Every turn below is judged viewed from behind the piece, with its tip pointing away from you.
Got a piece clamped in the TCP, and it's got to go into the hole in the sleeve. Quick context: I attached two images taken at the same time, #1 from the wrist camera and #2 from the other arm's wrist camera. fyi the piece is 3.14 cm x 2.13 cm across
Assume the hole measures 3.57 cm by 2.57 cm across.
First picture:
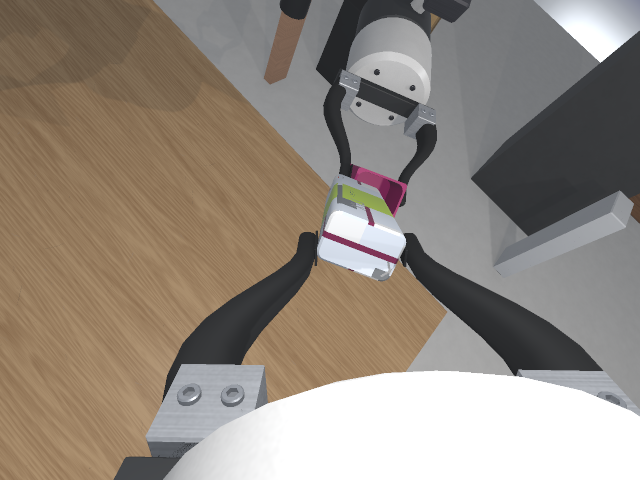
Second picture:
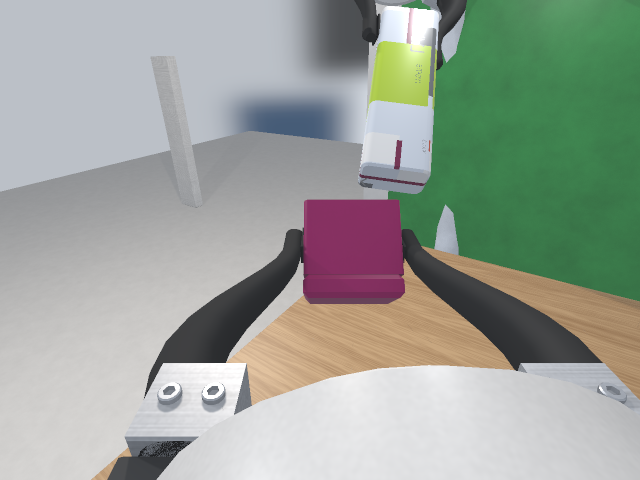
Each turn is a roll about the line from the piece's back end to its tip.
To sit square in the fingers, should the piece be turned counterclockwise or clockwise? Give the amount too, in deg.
counterclockwise, 20.6°
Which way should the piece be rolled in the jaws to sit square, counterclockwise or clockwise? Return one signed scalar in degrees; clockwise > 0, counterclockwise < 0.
-20.6
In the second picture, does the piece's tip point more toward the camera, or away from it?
toward
